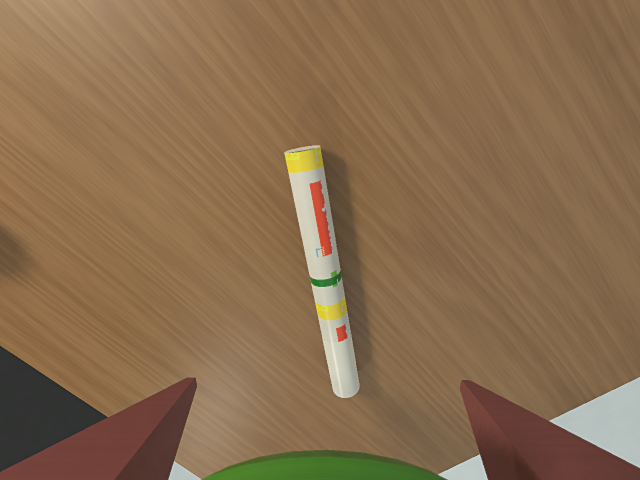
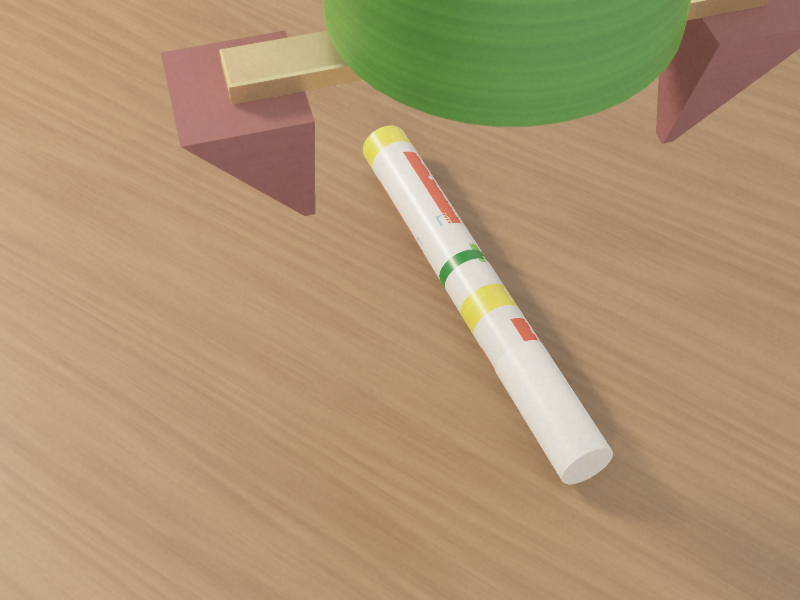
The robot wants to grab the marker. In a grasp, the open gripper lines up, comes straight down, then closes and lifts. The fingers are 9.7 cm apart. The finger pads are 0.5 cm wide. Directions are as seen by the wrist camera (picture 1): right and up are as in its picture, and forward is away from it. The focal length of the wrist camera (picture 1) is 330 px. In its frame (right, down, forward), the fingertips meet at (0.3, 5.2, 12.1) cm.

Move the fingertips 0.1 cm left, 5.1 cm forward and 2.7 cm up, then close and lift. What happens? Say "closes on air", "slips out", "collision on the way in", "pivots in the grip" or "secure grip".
secure grip

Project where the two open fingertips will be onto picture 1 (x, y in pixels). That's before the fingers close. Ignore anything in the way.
(230, 288) and (416, 288)

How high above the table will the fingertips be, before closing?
0.8 cm

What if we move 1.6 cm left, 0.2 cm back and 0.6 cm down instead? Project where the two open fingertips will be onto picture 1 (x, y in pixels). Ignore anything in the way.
(151, 401) and (418, 404)
